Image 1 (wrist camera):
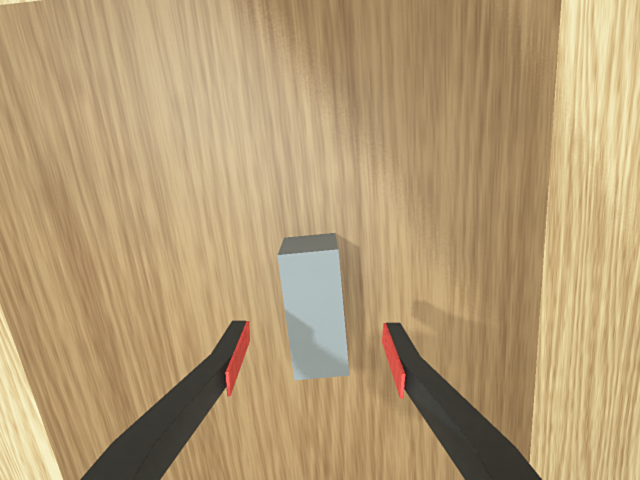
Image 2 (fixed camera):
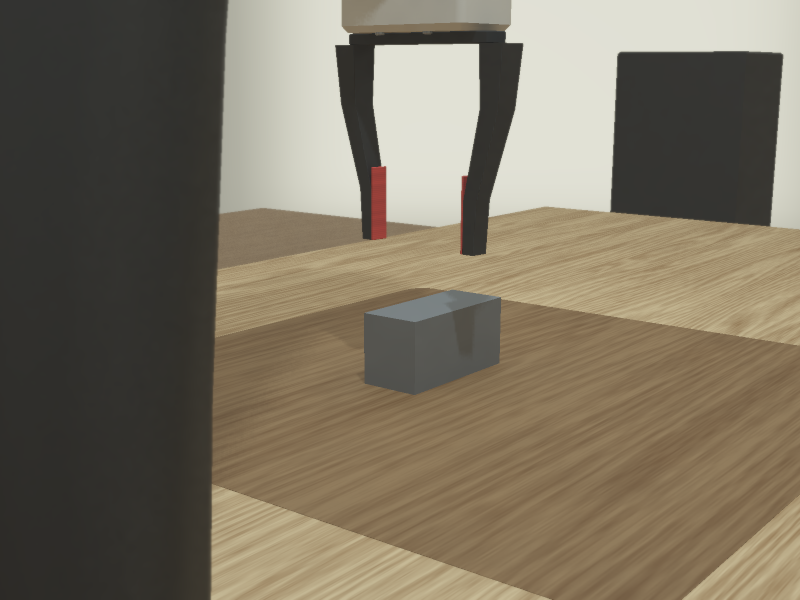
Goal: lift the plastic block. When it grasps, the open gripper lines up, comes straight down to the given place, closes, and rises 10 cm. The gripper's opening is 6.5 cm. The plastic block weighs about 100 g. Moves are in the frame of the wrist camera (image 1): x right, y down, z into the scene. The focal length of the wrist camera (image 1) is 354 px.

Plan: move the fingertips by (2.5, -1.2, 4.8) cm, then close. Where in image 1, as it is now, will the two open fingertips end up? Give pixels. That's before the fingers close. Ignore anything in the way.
(304, 291) and (408, 293)

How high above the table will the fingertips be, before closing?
2.4 cm

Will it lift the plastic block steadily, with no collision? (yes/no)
no

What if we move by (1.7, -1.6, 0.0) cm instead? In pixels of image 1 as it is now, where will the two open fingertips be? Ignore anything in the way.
(284, 298) and (416, 300)

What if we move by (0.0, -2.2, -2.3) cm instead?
(239, 293) and (392, 295)

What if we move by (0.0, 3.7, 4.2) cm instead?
(263, 374) and (370, 376)

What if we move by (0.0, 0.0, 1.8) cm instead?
(256, 322) and (376, 323)

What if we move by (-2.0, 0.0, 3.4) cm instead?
(226, 315) and (337, 317)

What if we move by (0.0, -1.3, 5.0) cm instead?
(265, 289) and (368, 290)

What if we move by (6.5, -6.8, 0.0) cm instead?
(383, 192) and (515, 194)

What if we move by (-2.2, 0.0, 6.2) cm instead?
(234, 306) and (332, 308)
